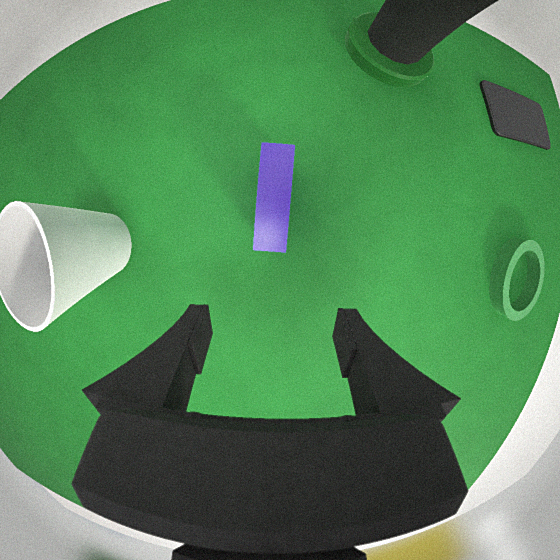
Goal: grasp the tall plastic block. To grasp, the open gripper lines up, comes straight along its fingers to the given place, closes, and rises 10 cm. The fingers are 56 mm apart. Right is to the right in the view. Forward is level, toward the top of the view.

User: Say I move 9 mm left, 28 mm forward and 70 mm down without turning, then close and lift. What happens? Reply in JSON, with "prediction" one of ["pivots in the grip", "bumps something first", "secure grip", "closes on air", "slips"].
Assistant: {"prediction": "secure grip"}

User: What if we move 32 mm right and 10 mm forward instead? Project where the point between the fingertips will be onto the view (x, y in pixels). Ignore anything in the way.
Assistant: (345, 299)

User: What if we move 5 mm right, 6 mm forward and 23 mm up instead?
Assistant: (285, 333)

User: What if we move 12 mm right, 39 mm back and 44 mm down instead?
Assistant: (291, 347)

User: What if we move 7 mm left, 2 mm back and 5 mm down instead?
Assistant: (257, 322)

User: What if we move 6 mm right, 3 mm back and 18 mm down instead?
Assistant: (285, 312)

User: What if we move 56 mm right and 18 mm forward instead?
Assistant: (396, 281)

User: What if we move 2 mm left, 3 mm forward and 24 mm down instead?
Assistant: (269, 297)

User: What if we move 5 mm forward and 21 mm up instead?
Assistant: (272, 334)
